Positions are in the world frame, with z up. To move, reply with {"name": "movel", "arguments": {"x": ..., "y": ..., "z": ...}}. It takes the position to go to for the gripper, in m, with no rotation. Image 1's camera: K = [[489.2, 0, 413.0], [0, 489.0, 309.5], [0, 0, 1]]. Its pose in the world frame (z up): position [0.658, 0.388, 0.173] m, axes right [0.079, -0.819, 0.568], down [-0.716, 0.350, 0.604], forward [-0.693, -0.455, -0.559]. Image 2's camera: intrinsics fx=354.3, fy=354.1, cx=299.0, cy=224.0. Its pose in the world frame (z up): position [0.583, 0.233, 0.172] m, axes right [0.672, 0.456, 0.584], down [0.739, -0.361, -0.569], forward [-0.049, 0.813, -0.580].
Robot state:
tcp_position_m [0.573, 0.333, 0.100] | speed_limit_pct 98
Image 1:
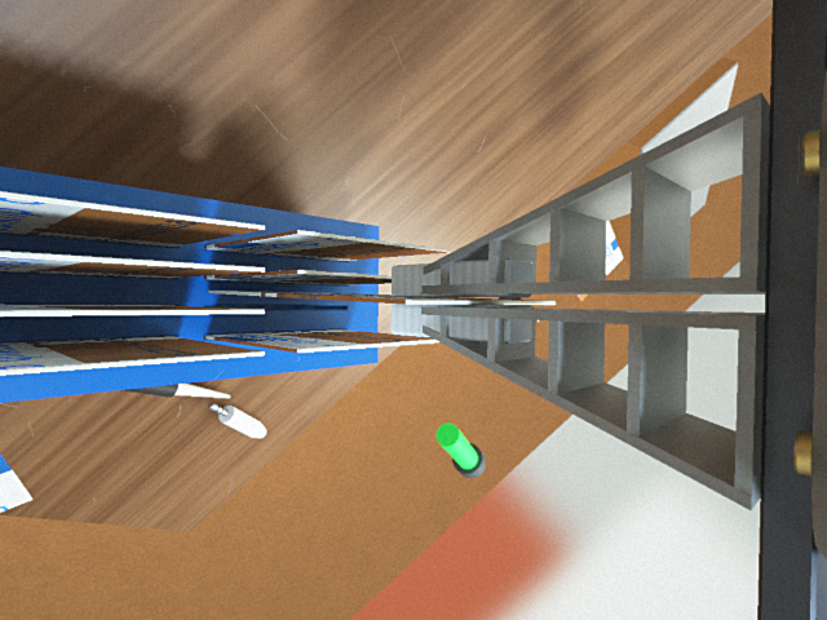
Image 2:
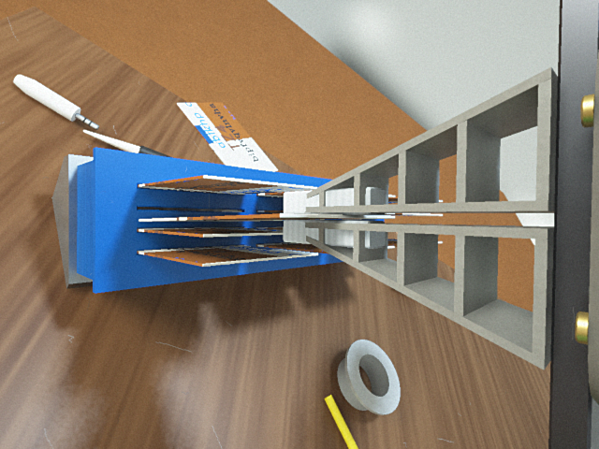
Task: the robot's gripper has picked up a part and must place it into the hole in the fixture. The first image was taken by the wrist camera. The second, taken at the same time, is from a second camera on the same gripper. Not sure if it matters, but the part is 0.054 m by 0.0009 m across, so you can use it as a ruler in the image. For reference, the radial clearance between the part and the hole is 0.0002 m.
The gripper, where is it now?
[0.573, 0.333, 0.100]
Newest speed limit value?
98%
